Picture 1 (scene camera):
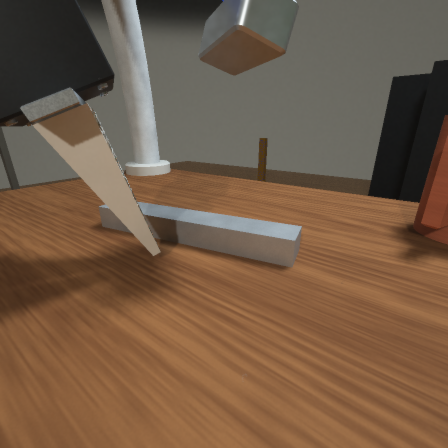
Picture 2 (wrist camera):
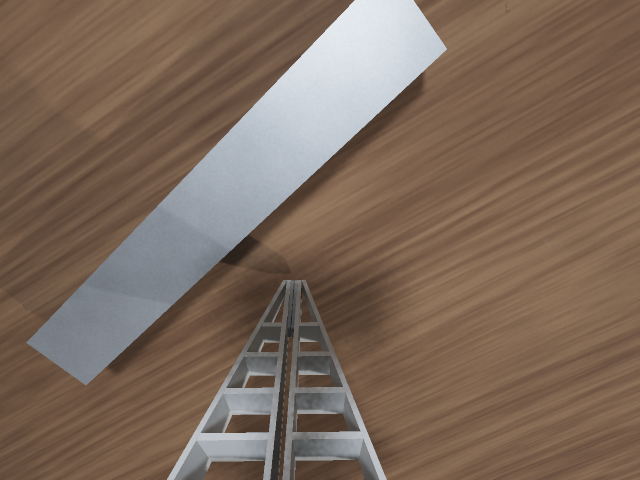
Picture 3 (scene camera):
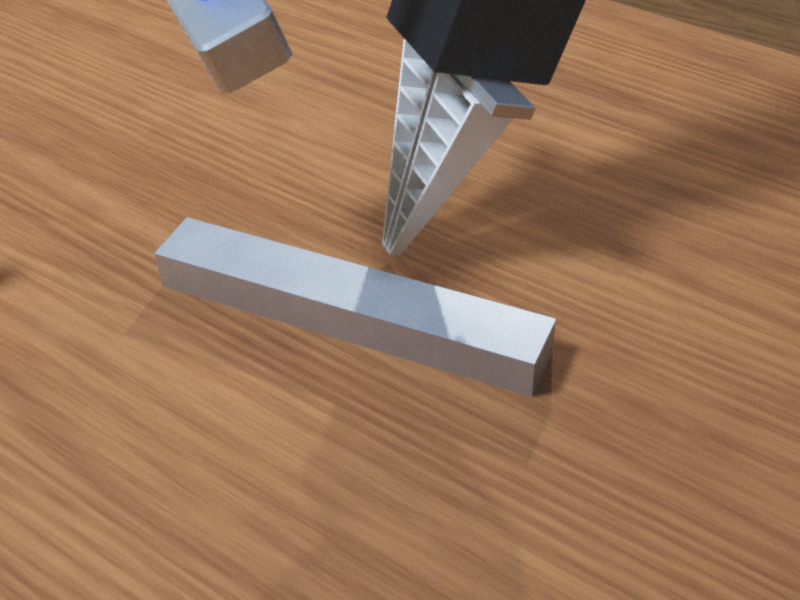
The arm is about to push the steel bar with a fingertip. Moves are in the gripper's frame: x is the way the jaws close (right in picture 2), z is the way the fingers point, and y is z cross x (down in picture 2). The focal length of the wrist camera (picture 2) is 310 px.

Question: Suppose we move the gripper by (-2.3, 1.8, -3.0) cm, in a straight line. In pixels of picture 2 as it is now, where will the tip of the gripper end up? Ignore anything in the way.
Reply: (233, 376)

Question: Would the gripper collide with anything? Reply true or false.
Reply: false

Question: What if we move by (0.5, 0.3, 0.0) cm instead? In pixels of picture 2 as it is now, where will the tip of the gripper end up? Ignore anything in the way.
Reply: (306, 289)
